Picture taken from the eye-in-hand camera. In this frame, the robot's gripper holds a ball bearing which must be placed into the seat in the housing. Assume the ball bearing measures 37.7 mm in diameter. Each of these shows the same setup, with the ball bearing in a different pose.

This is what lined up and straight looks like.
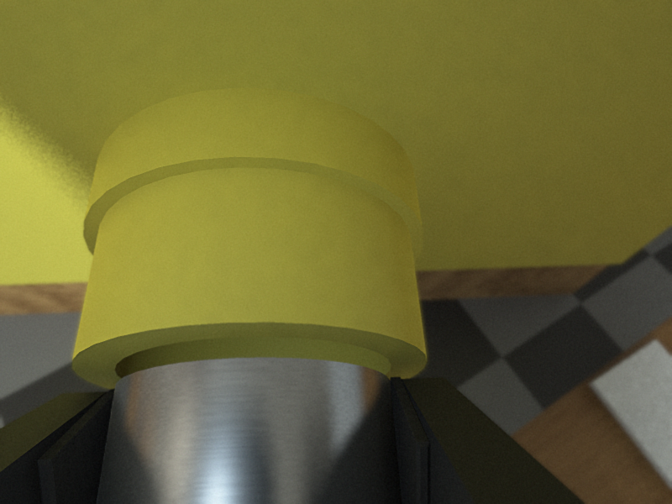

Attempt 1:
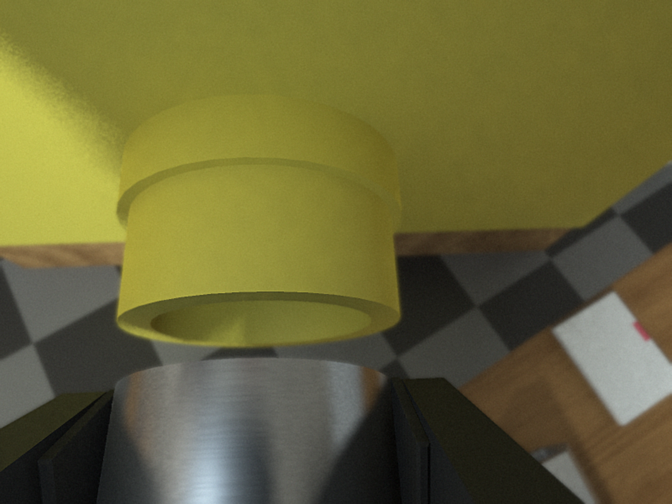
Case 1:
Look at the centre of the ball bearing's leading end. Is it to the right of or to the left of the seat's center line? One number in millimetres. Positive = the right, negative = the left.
-0.9

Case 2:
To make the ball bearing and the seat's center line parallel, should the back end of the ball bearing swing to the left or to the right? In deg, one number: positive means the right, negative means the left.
1

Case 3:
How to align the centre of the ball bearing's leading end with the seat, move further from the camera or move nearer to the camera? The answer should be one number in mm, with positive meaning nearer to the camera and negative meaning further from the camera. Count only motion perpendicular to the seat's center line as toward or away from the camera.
-13.9

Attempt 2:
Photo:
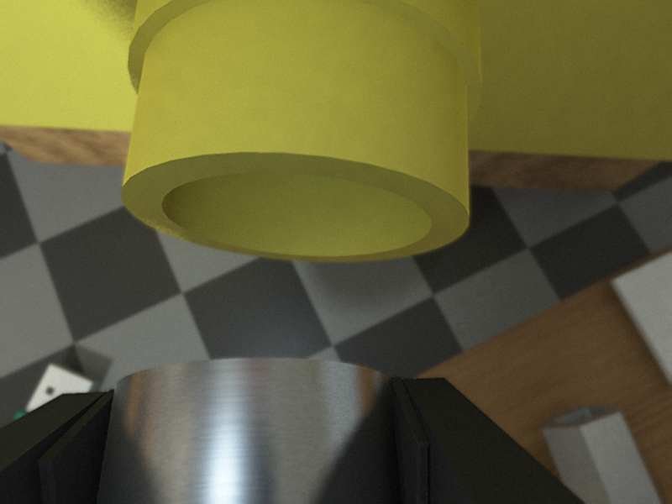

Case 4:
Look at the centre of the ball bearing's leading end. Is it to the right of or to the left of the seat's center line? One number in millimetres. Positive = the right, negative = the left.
-3.9

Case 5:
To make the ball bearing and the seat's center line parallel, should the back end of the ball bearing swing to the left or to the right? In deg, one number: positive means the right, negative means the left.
-4

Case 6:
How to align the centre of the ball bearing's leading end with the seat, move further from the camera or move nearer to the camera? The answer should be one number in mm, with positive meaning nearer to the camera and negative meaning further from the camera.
4.4

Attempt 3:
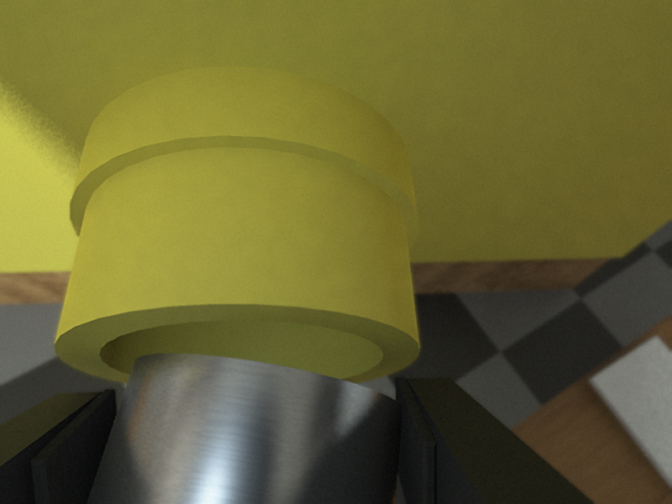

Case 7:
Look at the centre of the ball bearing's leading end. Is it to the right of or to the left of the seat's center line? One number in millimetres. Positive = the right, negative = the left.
3.3

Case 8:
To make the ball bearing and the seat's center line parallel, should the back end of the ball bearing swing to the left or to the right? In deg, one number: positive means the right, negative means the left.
10

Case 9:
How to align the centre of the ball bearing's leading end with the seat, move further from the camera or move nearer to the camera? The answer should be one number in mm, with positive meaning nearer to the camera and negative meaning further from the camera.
1.8

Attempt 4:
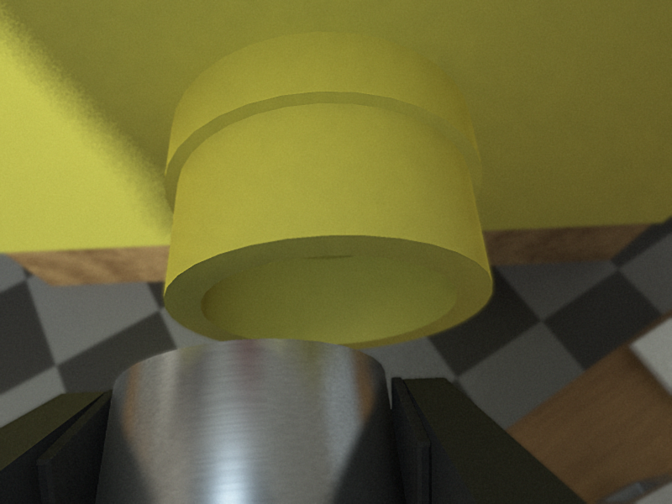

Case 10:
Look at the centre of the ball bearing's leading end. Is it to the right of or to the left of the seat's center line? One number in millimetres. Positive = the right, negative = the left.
-11.1

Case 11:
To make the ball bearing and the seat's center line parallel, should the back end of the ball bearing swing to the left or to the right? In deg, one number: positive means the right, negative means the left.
-2

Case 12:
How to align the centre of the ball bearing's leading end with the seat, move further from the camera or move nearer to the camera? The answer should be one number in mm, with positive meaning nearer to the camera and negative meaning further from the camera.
1.7

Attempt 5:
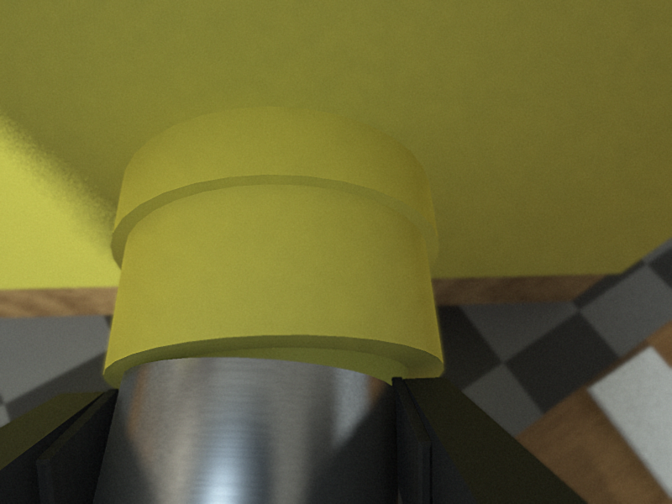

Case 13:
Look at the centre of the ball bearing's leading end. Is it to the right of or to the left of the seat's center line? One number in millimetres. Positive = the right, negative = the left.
-2.5

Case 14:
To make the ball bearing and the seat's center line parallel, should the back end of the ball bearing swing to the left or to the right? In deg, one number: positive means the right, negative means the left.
4

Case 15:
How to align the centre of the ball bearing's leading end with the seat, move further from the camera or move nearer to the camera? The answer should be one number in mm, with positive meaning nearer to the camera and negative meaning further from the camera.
-2.5

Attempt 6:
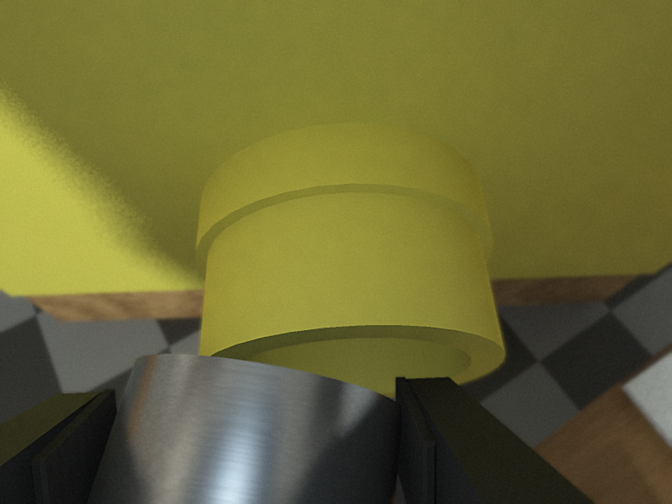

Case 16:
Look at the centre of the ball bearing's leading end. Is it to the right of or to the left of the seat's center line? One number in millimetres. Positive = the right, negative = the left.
-12.3

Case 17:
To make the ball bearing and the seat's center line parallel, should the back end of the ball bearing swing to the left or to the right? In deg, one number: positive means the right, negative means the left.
11

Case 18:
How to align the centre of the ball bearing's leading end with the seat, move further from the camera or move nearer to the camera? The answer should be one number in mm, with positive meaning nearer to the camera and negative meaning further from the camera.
-8.2

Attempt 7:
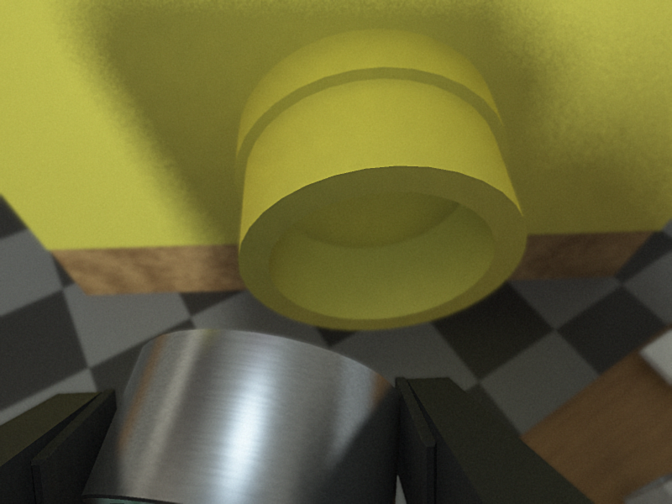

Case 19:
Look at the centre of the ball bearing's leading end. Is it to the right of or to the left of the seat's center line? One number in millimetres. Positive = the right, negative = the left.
-18.2

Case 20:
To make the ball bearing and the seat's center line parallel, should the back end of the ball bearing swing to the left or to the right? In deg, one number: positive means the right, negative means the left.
11

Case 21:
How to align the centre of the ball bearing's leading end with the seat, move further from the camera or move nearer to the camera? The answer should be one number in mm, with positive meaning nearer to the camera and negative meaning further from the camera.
-1.0
